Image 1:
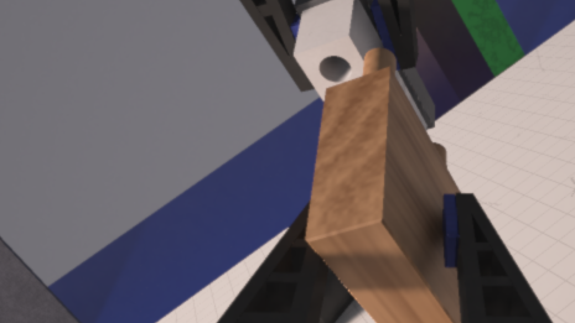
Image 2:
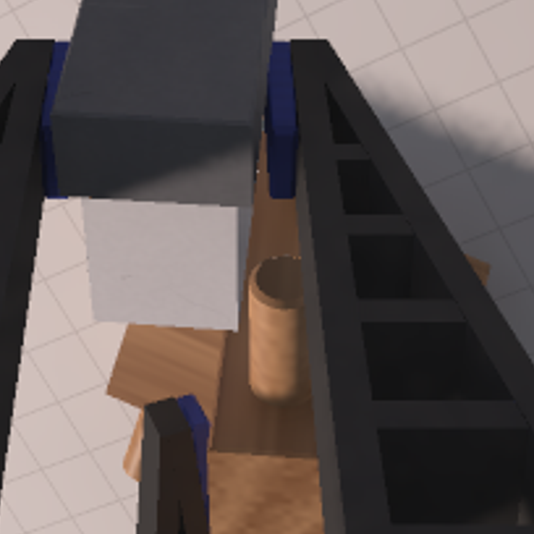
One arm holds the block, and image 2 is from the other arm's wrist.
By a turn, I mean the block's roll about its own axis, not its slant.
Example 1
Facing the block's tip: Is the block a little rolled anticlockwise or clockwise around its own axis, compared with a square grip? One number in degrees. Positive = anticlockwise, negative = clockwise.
-24
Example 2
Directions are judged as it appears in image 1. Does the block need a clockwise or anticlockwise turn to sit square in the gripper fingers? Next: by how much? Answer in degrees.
clockwise, 24°
